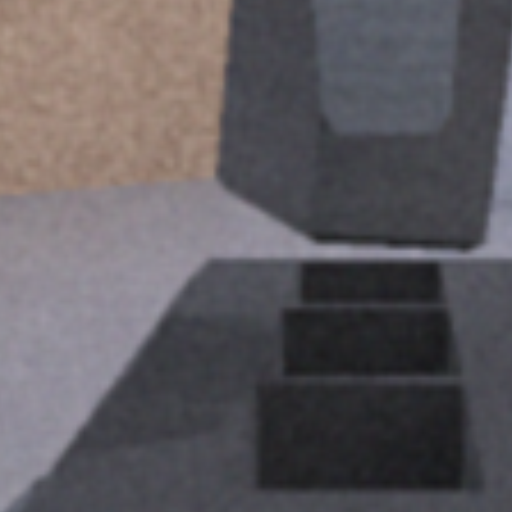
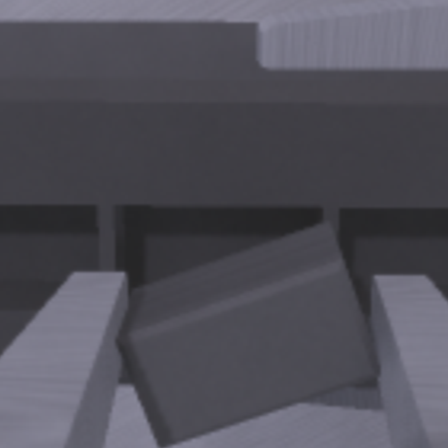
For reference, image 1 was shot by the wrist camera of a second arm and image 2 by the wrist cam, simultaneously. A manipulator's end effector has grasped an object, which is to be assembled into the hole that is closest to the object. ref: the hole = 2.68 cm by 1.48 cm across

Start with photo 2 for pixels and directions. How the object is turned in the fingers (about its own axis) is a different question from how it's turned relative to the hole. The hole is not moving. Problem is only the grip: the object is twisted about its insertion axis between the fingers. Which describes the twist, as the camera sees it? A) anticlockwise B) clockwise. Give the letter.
A
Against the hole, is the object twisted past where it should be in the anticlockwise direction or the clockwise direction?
anticlockwise
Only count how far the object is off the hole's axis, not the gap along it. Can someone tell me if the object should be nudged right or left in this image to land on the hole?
It should be nudged left.
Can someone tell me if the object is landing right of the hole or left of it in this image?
It's landing right of it.
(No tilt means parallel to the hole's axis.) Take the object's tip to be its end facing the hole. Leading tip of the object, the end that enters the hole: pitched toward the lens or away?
Away
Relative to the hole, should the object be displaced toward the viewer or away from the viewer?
Toward the viewer
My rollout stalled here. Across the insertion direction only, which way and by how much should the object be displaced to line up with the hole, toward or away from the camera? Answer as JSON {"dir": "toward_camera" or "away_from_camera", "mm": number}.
{"dir": "toward_camera", "mm": 1.6}
